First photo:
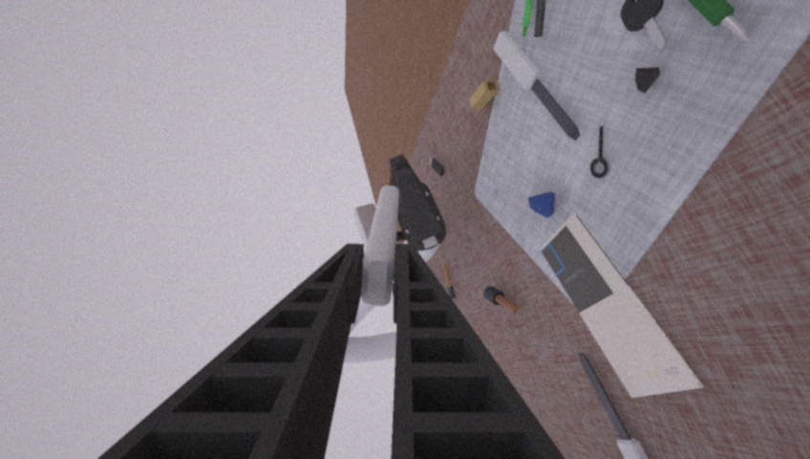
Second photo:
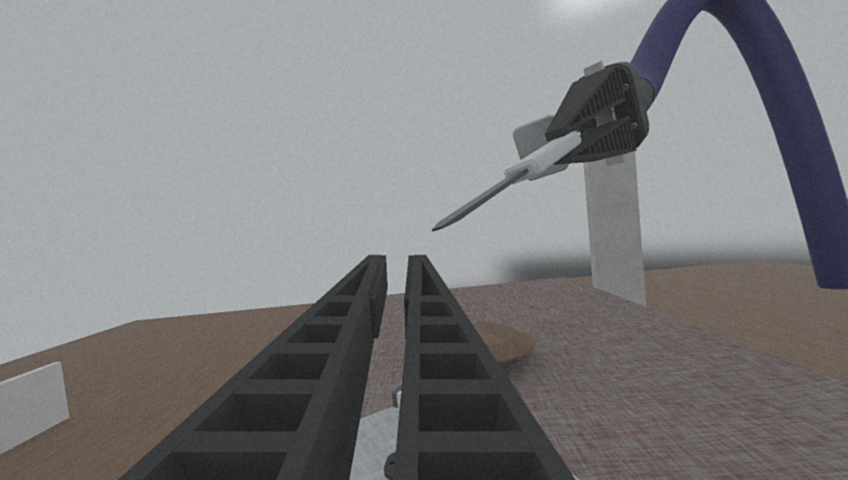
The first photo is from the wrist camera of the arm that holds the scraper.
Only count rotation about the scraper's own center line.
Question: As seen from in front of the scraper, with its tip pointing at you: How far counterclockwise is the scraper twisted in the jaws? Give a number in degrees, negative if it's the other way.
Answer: +6
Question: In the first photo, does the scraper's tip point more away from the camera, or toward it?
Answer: away
